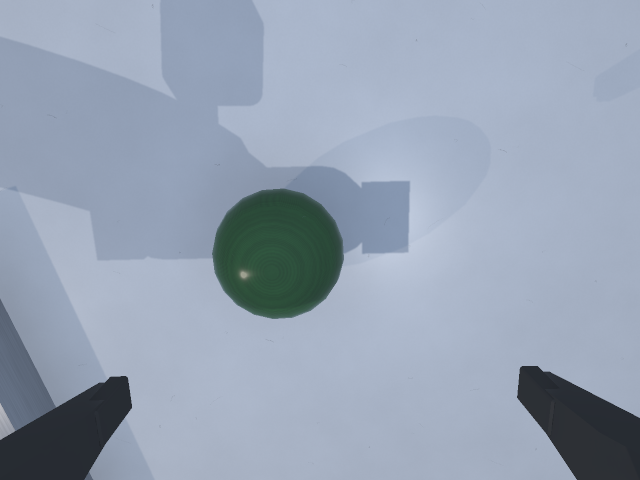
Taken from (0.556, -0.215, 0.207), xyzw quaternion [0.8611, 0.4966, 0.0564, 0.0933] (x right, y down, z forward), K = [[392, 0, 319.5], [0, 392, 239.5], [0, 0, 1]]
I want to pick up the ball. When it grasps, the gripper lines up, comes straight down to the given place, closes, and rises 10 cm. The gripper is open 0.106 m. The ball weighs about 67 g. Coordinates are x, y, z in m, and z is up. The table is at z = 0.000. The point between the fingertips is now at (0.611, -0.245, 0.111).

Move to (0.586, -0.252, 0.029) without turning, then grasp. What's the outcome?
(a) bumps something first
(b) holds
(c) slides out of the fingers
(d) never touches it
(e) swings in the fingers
b

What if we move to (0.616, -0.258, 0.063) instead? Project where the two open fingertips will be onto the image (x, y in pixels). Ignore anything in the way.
(165, 344) and (432, 338)
